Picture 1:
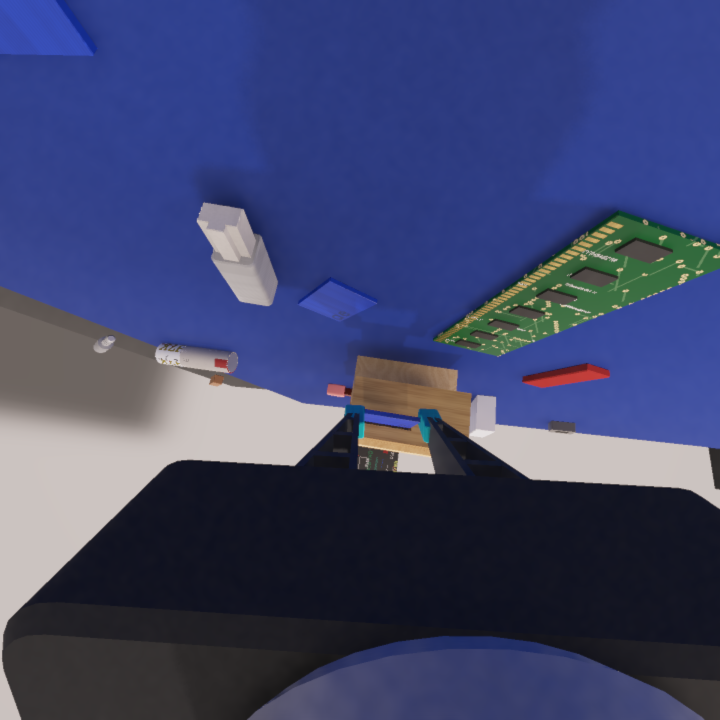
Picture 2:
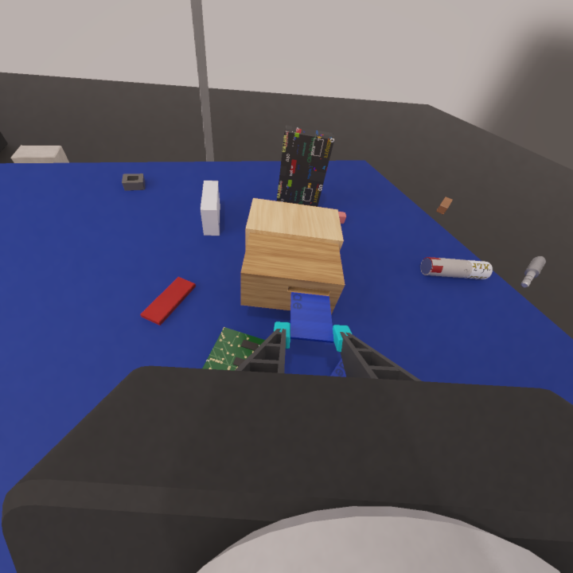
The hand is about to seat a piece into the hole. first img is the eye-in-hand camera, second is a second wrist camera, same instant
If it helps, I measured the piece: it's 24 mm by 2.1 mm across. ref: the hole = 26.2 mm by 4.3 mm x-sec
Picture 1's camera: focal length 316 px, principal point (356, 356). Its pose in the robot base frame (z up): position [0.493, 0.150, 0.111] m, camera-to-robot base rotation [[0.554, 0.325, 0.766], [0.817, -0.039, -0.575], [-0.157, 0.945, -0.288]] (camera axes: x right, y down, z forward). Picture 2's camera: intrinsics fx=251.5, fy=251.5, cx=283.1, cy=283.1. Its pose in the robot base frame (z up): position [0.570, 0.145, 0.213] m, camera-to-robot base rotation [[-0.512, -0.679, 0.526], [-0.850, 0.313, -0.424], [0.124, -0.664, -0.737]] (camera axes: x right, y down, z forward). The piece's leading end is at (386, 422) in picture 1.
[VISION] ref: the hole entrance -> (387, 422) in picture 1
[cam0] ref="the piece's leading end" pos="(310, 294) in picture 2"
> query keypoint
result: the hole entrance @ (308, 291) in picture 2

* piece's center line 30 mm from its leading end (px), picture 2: (311, 336)

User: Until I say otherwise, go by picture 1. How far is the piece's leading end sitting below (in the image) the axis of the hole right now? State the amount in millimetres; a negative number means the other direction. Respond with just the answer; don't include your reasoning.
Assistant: +0.5
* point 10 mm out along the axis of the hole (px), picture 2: (309, 303)
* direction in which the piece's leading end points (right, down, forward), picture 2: [0.04, -0.74, 0.67]
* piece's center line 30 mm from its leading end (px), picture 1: (392, 416)
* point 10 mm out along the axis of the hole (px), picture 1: (389, 420)
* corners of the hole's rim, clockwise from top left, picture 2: (289, 286), (329, 291), (328, 295), (288, 291)
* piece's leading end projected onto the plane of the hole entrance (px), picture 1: (386, 423)
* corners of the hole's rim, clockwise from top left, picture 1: (363, 414), (412, 422), (411, 430), (362, 422)
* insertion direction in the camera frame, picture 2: [0.04, -0.74, 0.67]
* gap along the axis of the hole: 3.4 mm
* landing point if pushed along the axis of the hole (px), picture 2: (309, 290)

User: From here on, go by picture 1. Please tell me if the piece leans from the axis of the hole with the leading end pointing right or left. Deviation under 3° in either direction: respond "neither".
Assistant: neither

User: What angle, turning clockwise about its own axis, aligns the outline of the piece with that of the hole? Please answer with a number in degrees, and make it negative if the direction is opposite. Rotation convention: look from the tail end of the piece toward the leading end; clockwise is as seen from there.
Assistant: 0

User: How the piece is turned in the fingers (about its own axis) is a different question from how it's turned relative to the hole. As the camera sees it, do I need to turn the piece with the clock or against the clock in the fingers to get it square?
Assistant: against

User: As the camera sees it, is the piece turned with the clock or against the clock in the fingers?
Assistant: with
